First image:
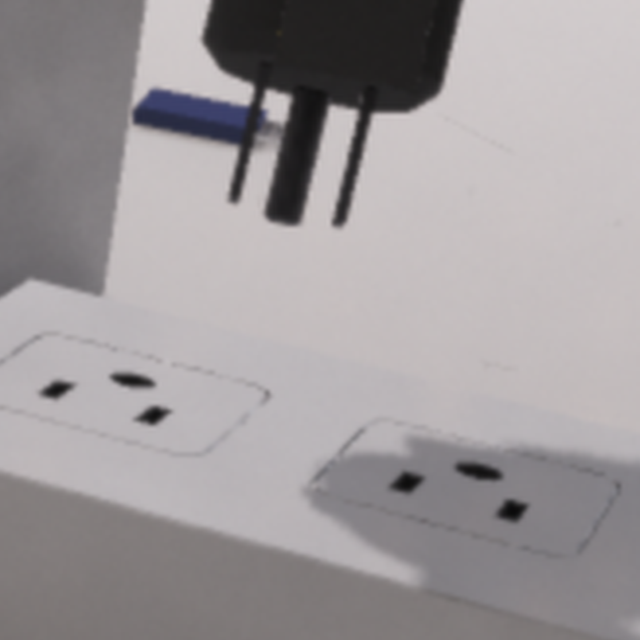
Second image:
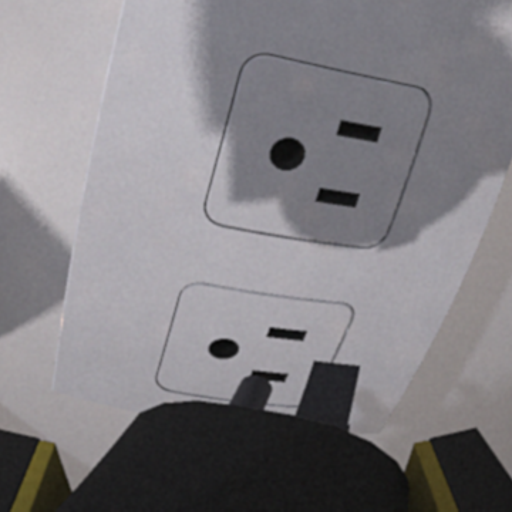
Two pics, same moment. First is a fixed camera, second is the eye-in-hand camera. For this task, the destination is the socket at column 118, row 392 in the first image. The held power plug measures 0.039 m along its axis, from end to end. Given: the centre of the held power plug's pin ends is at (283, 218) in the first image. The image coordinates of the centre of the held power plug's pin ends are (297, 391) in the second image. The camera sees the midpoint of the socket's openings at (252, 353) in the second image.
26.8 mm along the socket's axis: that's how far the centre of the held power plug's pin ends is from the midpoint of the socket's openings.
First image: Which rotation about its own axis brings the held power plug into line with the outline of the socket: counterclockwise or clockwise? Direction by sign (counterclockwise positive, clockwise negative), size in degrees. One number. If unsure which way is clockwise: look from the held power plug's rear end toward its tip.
-14

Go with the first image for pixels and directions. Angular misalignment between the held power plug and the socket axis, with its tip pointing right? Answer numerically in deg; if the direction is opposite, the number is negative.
-4

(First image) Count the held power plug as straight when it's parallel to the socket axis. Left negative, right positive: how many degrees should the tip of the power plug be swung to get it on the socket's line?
4°

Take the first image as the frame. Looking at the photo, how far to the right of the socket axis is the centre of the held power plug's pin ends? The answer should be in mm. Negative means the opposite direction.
+16

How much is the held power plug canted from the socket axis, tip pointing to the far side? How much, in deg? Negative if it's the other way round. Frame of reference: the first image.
-21

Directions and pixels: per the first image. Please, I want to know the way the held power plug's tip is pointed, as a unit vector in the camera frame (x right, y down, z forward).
[-0.24, 0.97, -0.07]

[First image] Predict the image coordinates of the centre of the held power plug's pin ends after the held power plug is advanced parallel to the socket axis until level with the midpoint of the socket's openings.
(245, 426)

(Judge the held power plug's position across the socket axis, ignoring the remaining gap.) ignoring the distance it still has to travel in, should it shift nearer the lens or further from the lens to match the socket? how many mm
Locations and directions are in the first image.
further from the lens, 4 mm

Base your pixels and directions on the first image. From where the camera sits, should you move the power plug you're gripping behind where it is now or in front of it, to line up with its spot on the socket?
Behind

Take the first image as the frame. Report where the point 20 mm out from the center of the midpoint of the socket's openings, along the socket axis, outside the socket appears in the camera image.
(144, 239)

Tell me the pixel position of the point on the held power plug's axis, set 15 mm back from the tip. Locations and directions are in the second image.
(269, 463)

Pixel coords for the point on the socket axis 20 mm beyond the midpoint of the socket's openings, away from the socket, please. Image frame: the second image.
(260, 425)

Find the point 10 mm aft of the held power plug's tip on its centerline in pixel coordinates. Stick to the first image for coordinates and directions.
(302, 138)

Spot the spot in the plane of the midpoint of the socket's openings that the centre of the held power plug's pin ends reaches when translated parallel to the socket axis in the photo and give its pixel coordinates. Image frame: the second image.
(276, 291)

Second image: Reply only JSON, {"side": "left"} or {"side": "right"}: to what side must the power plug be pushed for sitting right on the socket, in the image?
{"side": "left"}

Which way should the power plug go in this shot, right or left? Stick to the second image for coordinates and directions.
It should go left.
